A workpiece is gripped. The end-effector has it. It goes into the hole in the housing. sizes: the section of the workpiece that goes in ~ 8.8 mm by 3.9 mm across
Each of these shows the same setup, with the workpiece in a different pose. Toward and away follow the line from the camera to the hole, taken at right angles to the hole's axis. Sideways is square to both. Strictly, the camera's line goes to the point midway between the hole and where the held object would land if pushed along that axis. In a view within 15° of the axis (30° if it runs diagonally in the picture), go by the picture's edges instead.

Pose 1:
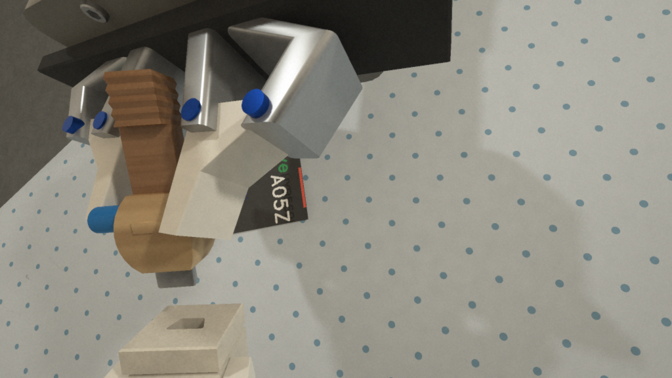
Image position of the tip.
(181, 282)
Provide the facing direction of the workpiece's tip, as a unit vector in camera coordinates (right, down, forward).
[0.07, 0.98, 0.18]
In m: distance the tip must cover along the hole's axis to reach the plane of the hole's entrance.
0.0116 m

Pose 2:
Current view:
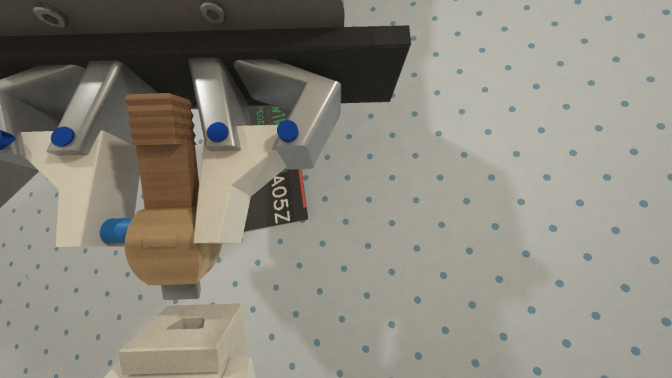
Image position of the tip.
(185, 295)
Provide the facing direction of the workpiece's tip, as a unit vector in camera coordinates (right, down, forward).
[0.03, 0.99, 0.15]
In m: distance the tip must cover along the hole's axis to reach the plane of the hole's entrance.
0.0076 m

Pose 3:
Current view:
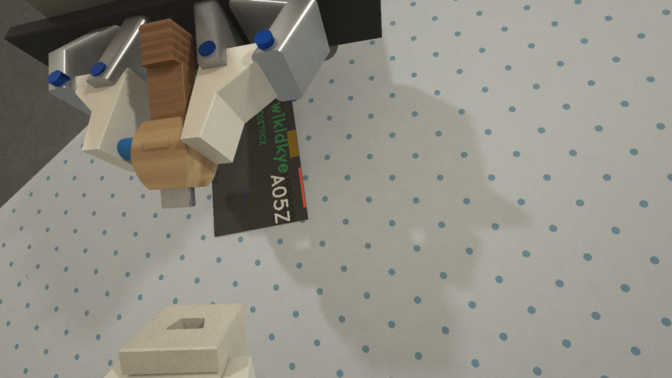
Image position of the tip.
(181, 207)
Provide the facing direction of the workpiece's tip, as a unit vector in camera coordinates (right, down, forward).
[0.07, 1.00, 0.02]
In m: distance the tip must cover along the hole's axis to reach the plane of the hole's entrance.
0.0280 m

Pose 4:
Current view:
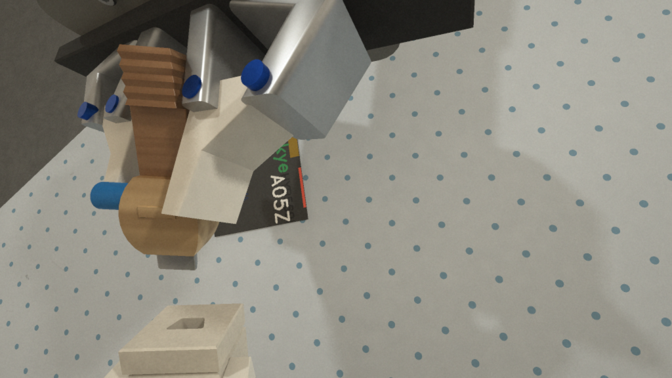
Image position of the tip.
(181, 265)
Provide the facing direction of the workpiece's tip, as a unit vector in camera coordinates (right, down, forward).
[-0.07, 0.96, 0.27]
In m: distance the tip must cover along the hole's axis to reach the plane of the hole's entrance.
0.0155 m
